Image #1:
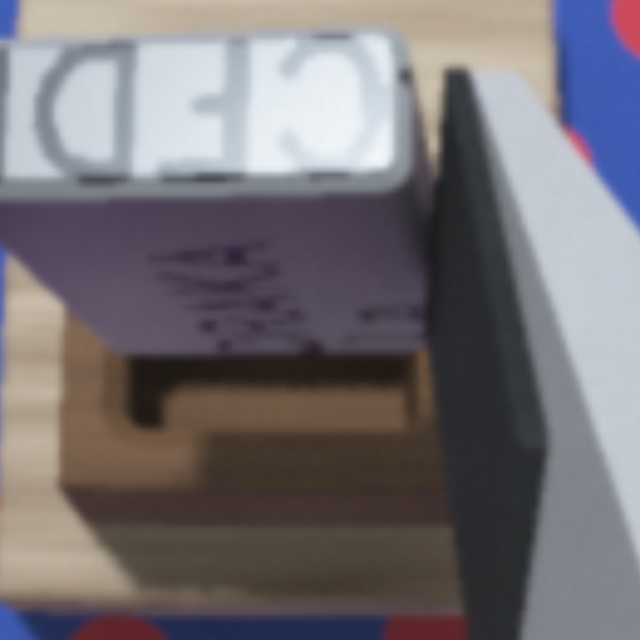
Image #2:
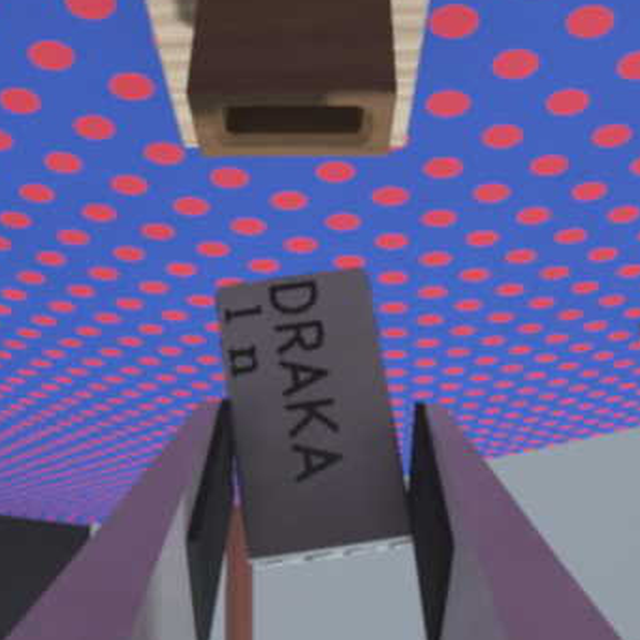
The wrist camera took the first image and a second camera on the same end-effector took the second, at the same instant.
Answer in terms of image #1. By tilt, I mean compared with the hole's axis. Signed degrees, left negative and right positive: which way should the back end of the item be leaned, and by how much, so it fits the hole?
+8°
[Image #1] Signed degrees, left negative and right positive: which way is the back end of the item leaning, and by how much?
-8°
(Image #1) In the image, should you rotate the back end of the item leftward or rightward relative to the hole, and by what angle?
Rightward, 8°
